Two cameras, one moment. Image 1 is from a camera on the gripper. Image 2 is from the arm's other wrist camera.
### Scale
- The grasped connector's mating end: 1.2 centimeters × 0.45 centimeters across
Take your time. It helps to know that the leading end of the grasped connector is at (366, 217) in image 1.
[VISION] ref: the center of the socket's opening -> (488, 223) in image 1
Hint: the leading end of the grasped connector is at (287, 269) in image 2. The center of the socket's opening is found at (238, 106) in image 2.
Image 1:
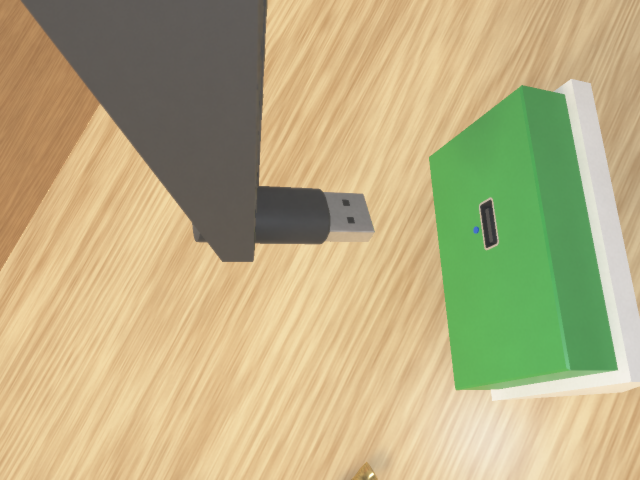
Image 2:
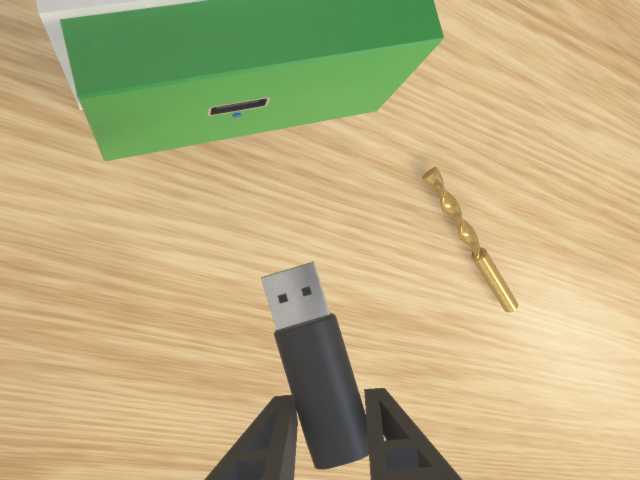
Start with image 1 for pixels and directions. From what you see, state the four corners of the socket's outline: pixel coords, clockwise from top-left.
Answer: (479, 205), (491, 198), (497, 243), (485, 248)
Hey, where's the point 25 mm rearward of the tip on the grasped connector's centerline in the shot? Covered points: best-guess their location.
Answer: (269, 214)
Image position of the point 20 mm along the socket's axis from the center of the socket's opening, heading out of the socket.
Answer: (425, 217)
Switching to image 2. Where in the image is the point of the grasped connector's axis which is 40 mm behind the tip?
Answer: (341, 447)
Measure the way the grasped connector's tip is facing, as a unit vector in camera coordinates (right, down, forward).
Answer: [-0.29, -0.96, 0.03]
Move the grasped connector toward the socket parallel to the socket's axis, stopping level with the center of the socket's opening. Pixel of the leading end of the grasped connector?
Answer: (246, 105)
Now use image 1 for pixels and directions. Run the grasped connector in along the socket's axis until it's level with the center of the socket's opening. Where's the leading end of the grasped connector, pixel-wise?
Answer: (489, 230)
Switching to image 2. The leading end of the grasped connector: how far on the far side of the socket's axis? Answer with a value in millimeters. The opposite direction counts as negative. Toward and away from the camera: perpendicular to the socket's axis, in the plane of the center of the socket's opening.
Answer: 0.3
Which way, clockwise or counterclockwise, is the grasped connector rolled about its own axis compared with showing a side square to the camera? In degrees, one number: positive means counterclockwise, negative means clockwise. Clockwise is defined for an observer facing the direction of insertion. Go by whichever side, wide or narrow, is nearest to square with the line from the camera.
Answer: 6
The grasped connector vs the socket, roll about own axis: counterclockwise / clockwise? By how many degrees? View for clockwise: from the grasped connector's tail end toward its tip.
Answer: Counterclockwise, 17 deg
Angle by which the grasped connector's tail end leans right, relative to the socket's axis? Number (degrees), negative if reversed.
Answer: 3
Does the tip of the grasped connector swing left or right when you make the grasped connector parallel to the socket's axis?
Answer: Right
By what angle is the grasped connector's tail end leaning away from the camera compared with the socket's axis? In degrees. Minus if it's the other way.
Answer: 3
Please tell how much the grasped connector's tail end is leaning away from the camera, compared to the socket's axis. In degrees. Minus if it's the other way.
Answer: 3
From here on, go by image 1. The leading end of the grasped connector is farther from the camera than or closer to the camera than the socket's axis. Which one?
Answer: Closer
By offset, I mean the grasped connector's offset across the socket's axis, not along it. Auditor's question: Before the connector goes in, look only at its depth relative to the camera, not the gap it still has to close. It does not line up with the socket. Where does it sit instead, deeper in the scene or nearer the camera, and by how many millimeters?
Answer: Nearer the camera, 0.7 mm
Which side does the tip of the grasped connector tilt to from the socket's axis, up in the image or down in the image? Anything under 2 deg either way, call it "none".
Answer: Up
